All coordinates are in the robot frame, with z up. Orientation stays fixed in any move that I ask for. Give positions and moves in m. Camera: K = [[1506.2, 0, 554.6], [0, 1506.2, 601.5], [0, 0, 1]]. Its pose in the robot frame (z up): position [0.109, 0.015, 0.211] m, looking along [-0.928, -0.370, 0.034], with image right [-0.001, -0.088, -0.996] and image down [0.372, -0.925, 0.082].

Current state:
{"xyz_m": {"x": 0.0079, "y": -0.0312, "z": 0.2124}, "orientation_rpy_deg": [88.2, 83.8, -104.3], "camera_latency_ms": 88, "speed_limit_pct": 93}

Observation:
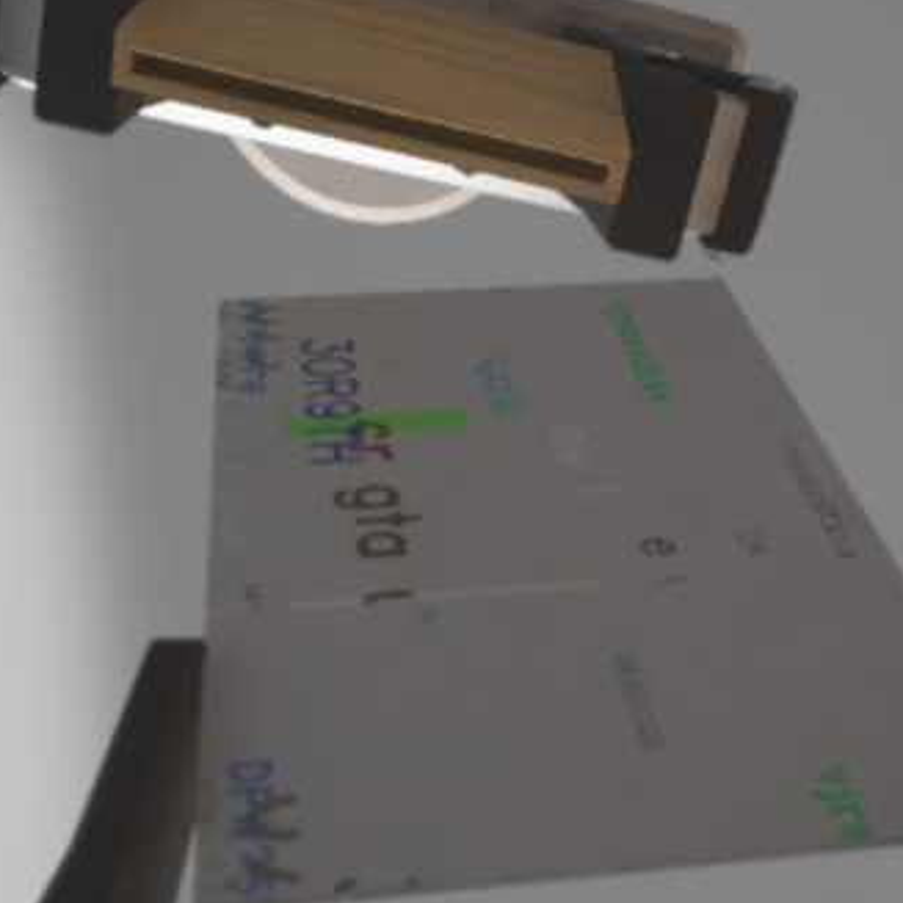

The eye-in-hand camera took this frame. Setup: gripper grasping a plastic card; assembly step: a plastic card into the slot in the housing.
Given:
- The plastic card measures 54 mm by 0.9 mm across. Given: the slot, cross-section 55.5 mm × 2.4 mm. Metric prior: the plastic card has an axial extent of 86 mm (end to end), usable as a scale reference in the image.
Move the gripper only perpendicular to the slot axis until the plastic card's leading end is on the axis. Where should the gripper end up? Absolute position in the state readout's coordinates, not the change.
{"x": 0.0107, "y": -0.0188, "z": 0.2231}
